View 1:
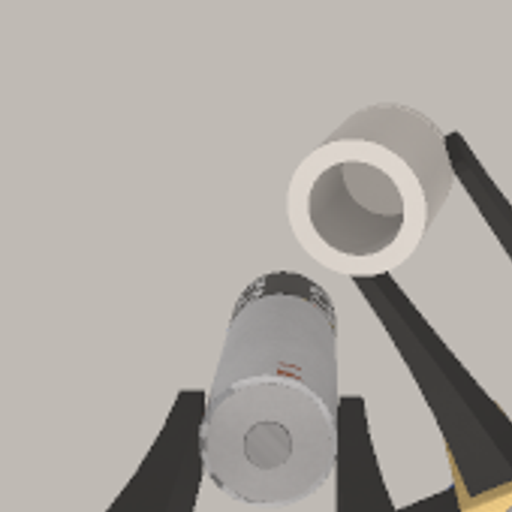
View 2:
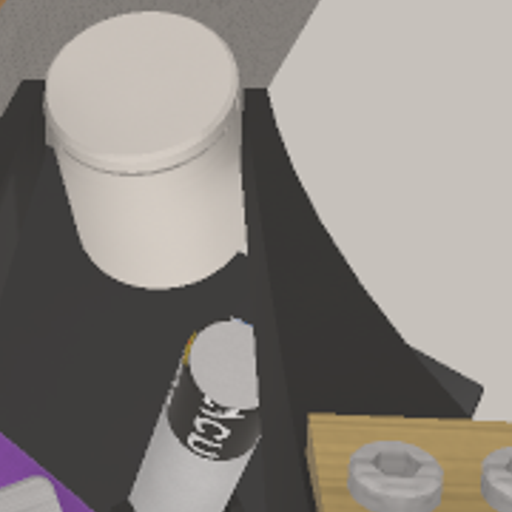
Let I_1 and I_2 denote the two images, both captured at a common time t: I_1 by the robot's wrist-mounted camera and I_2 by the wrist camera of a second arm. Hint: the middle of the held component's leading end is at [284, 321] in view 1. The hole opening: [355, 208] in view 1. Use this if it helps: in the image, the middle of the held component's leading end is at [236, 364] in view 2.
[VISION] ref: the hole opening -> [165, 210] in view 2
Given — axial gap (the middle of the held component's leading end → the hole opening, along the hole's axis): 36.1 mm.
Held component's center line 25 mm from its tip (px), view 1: [279, 360]
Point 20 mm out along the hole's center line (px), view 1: [329, 240]
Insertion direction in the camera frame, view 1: [0.28, -0.34, 0.90]
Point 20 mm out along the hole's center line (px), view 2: [178, 279]
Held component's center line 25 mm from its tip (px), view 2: [207, 429]
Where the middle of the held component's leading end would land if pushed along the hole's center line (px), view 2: [217, 246]
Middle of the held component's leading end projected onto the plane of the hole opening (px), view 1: [335, 255]

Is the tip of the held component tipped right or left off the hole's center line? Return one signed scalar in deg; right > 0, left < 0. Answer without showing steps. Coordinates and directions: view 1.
-15

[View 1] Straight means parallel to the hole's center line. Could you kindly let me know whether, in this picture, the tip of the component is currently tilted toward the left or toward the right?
The tip is tilted toward the left.

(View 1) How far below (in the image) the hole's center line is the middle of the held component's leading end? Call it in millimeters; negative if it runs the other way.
10.2

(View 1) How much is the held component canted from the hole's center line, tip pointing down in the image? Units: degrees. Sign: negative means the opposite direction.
8
